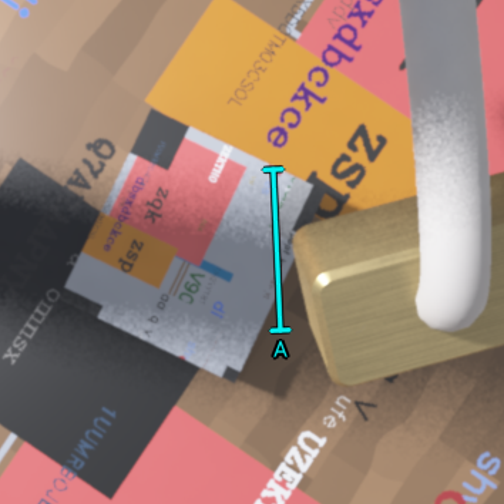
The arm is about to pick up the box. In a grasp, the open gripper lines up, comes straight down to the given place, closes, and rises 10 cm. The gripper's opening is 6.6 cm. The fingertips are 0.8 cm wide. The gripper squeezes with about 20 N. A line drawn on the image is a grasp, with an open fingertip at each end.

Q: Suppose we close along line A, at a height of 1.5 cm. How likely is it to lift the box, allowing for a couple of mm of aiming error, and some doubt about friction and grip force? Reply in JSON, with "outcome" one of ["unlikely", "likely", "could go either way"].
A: {"outcome": "unlikely"}
